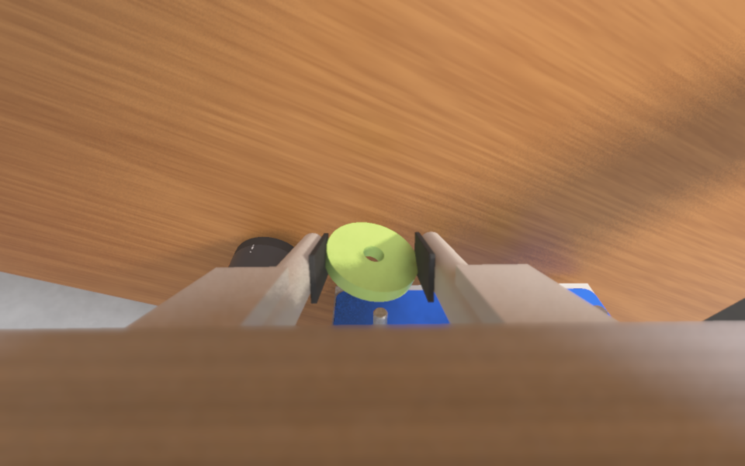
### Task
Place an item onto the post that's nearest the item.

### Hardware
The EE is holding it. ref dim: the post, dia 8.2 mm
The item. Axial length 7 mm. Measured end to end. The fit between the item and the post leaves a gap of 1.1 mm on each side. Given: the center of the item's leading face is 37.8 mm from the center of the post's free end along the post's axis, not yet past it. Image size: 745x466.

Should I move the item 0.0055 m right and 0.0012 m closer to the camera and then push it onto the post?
Not yet. Tilt the item's tail end 15° left, pivoting on its leading end. Then make that move, and slide it straight on.
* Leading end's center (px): [369, 263]
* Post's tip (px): [380, 312]
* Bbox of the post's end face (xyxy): [374, 307, 386, 317]
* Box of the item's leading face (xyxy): [324, 232, 413, 302]
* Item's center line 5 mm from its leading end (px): [372, 257]
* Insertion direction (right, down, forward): [0.01, 0.77, 0.64]
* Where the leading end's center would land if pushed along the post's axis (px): [370, 310]
